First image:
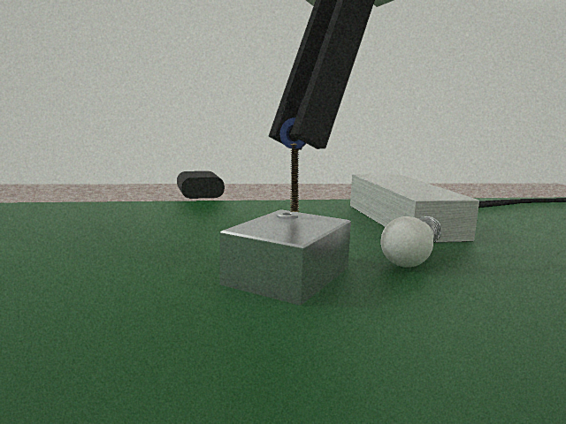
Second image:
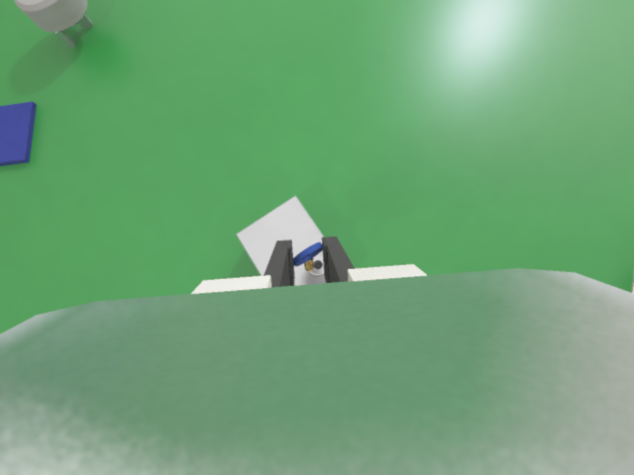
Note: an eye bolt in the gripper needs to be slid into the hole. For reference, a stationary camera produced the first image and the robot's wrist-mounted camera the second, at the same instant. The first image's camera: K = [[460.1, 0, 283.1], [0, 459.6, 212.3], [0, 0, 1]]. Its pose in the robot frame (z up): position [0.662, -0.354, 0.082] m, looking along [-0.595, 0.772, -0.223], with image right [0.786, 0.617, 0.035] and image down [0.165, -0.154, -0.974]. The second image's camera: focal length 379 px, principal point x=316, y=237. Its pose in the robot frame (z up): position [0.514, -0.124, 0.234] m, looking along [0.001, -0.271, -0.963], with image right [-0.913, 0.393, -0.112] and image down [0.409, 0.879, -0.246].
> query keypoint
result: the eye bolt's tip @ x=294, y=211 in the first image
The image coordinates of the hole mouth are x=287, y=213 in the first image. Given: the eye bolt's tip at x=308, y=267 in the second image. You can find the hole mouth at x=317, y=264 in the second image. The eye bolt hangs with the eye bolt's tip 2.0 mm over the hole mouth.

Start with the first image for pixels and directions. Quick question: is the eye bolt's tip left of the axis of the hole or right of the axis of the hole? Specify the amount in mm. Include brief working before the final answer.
Tip at x=294, y=211, hole at x=287, y=213
Gap along the axis ≈ 2.0 mm
Pushed straight in, it lands at x=294, y=215
Its miss has a component of 7.2 px right
Scale that way ≈ 1.92 px/mm
Offset = 7.2 / 1.92 = 3.8 mm
=> right, 3.8 mm

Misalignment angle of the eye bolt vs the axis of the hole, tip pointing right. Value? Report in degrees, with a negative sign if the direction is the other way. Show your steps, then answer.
Tip at x=294, y=211
30 mm back along its center line: x=294, y=152
If it were straight, that would be at x=297, y=153
The difference has a component of 2.1 px left
At about 1.98 px/mm, that's 2.1 / 1.98 = 1.1 mm
Its top leans asin(1.1 / 30) = 2° that way, so its tip points right
=> 2

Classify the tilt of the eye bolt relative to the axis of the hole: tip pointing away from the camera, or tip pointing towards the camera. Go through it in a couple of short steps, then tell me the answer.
If it were straight, the eye bolt would be seen about 77° from end-on
It's seen about 84° from end-on
Its top leans 84 - 77 = 7° away from the camera, so its tip points towards the camera
=> towards

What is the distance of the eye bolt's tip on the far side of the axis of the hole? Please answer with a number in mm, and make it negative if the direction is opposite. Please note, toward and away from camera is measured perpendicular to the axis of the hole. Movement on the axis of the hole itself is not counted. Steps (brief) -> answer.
The first image: tip at x=294, y=211, hole at x=287, y=213
The second image: tip at x=308, y=267, hole at x=317, y=264
Let g be the gap along the axis, d the offset away from the first image's camera, and s the offset to the right in the first image
s ≈ 3.7 mm
In the first image it looks 1.3 mm out along the axis: 0.97 g + 0.22 d = 1.3
In the second image it looks 1.4 mm out along the axis: 0.21 g - 0.86 d - 0.47 s = 1.4
Solving: g = 2.1 mm, d = -3.1 mm
=> -3.1
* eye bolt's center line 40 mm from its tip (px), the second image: x=308, y=254
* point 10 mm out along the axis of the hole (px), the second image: x=315, y=261
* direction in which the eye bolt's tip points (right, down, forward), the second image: [-0.01, 0.22, 0.98]
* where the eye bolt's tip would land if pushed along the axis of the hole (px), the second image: x=309, y=267
